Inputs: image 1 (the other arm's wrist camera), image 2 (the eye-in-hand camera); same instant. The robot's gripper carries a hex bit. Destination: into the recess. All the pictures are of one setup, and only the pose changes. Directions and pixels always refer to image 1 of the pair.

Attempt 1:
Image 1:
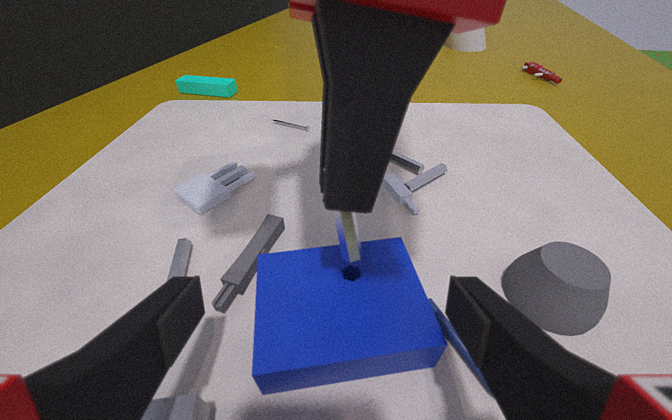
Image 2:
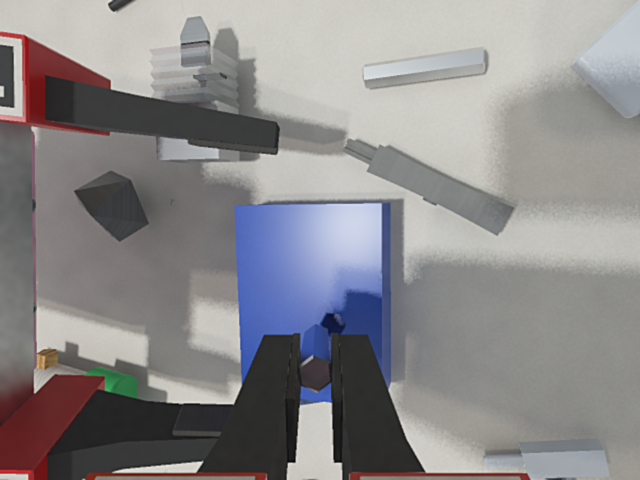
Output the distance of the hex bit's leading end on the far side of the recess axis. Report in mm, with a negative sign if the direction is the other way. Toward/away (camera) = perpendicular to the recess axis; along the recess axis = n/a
-1.4
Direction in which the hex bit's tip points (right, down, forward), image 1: [0.19, 0.88, 0.43]

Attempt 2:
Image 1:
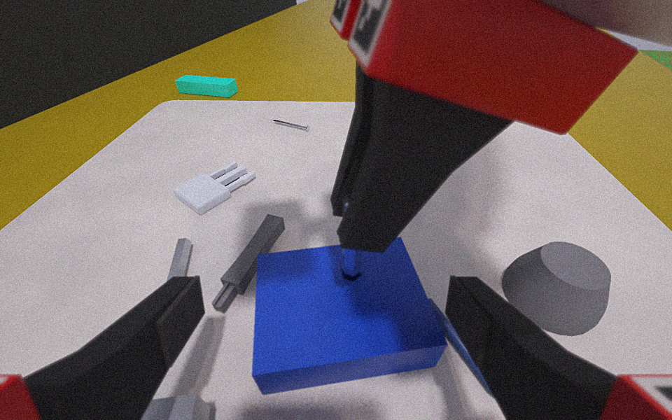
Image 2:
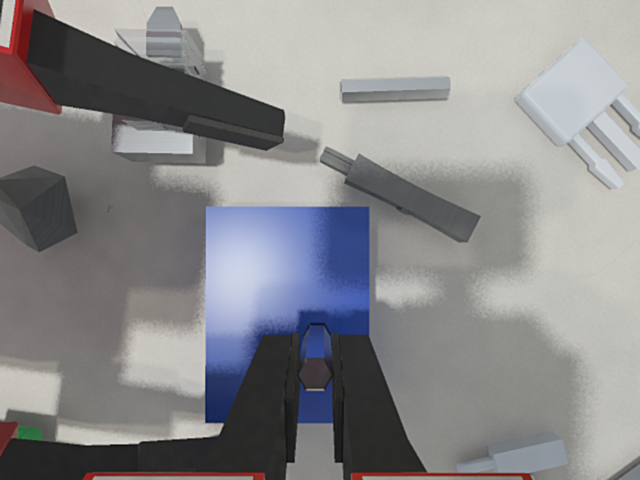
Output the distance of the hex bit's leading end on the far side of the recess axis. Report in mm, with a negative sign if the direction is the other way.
0.0
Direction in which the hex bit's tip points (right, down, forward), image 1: [0.02, 0.74, 0.67]

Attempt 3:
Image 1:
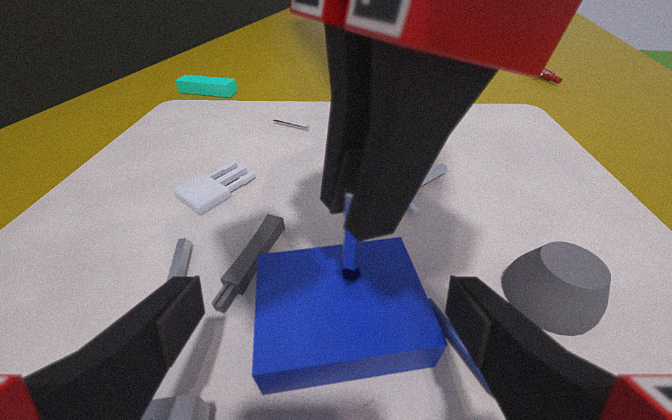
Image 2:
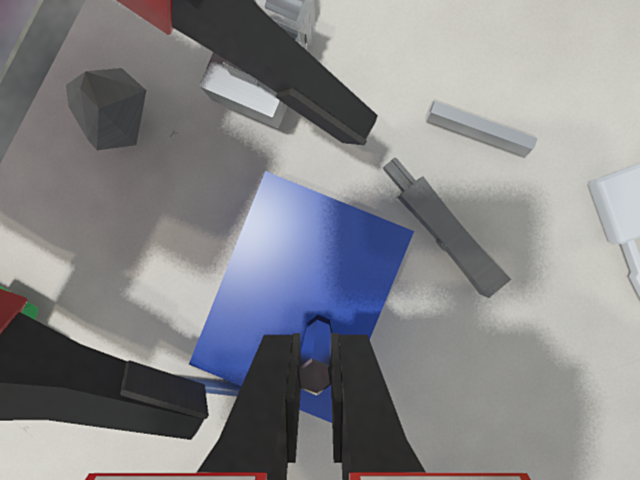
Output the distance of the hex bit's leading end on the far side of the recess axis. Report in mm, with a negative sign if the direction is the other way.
0.0
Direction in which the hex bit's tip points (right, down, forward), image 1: [0.02, 0.74, 0.67]

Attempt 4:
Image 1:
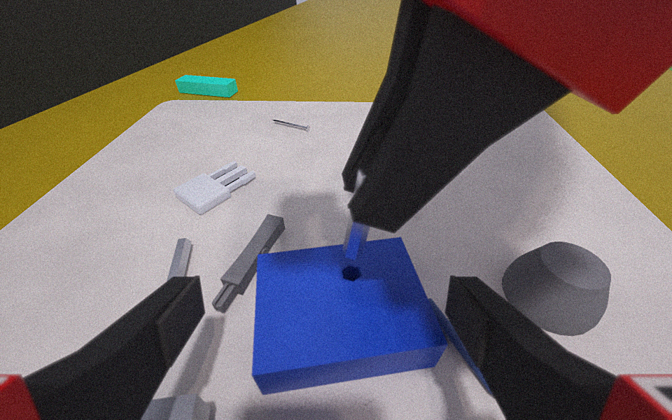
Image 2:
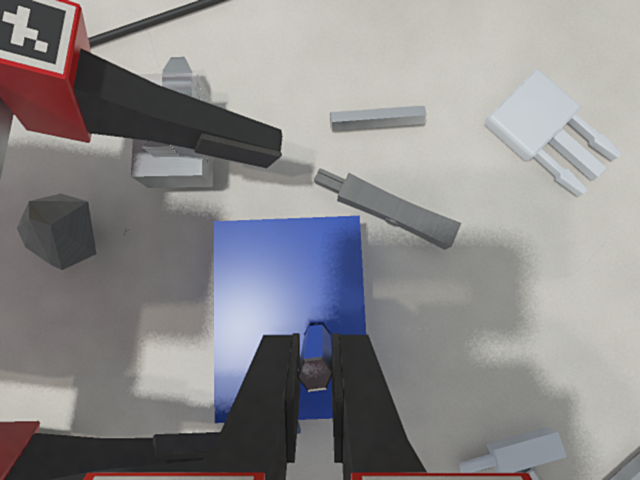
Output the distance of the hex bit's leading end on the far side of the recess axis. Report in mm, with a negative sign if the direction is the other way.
0.0
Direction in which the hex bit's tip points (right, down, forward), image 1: [-0.11, 0.75, 0.66]

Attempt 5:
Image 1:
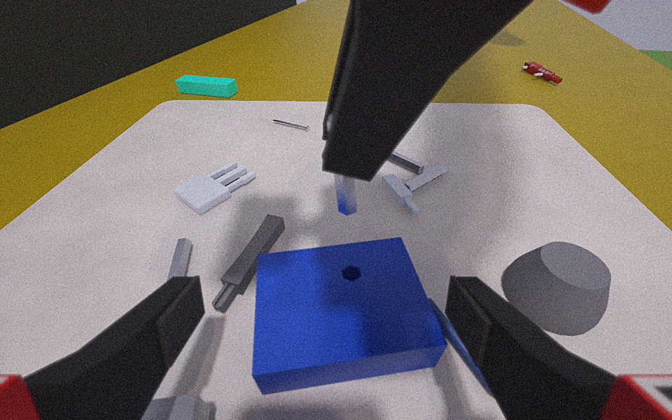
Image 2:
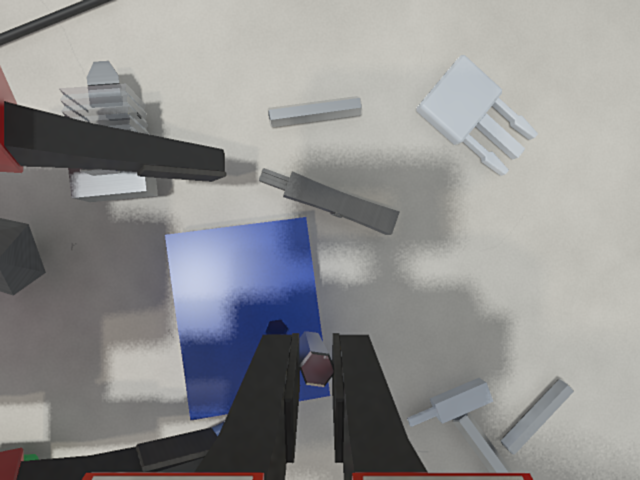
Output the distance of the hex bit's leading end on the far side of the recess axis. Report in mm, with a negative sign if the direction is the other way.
9.3
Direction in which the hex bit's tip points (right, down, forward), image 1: [0.11, 0.71, 0.70]

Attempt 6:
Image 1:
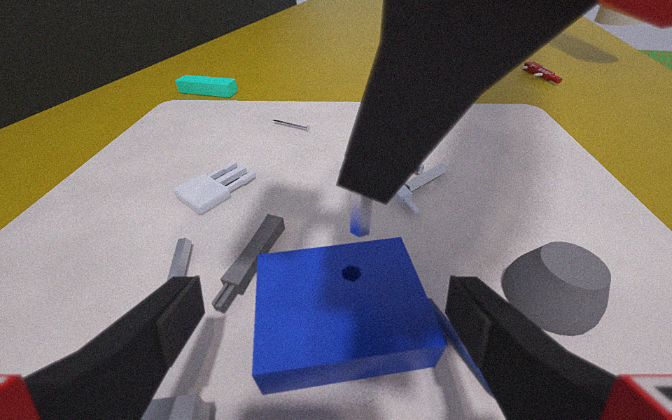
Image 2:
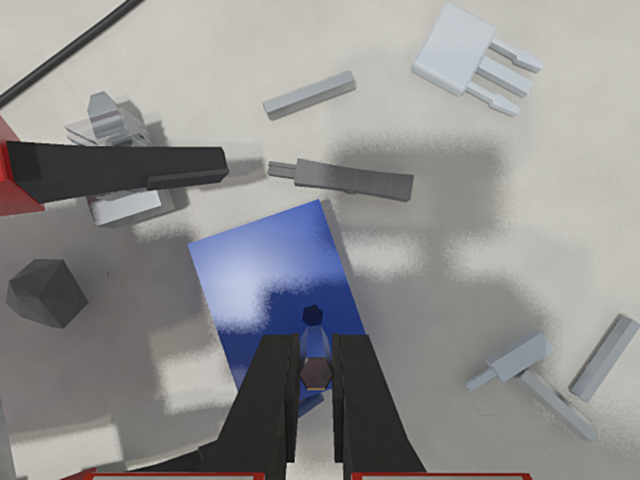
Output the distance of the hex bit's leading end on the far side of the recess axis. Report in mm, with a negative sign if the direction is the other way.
0.6
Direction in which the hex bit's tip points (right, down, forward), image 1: [0.03, 0.75, 0.66]
